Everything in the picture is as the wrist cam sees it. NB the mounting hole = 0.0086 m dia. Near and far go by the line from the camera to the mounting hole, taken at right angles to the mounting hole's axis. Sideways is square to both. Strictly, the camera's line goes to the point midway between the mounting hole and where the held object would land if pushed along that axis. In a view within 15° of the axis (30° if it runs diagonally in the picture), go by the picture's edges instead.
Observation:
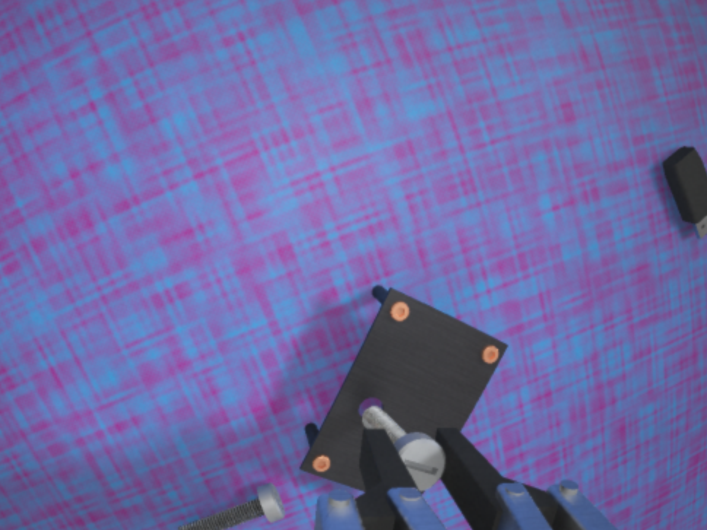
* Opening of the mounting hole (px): [371, 409]
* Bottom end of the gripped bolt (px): [372, 417]
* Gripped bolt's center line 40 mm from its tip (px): [416, 463]
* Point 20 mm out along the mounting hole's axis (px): [386, 437]
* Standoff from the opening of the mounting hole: 4.7 mm
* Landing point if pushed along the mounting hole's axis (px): [369, 411]
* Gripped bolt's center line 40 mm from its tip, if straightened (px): [406, 481]
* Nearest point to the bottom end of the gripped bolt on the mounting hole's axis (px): [374, 415]

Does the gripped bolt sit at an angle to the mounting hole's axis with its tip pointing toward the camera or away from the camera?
Away

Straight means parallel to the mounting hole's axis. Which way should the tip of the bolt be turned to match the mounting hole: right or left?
Right
